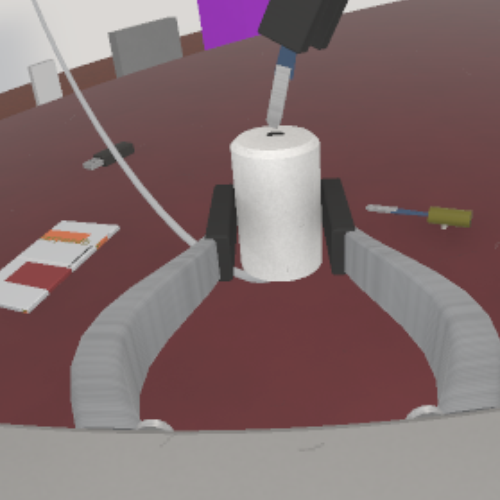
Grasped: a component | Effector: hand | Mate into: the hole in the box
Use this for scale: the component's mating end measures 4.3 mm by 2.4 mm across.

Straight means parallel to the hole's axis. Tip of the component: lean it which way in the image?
Right
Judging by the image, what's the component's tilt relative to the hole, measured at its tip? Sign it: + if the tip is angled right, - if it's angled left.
-14°
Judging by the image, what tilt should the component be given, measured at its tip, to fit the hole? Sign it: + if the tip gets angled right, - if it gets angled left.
14°
